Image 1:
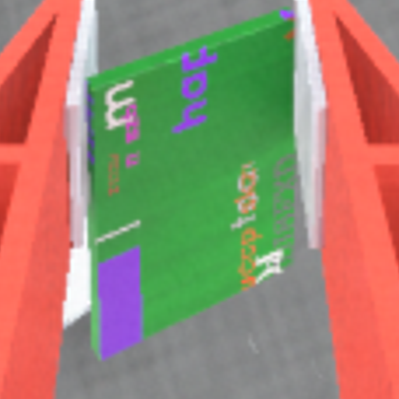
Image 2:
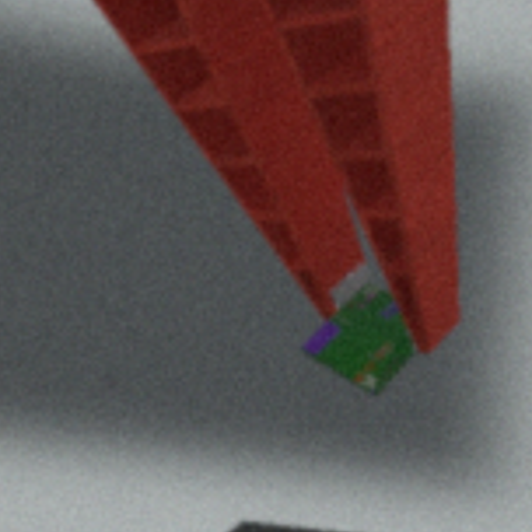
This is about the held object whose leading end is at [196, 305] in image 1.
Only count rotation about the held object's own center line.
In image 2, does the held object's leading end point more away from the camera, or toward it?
Toward
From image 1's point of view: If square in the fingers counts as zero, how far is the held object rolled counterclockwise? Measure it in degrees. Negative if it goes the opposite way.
31
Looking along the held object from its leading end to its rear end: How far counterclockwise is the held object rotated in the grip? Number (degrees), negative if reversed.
-31
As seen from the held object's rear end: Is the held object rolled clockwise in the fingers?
No
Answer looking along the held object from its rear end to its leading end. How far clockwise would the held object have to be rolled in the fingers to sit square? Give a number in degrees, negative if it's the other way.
31
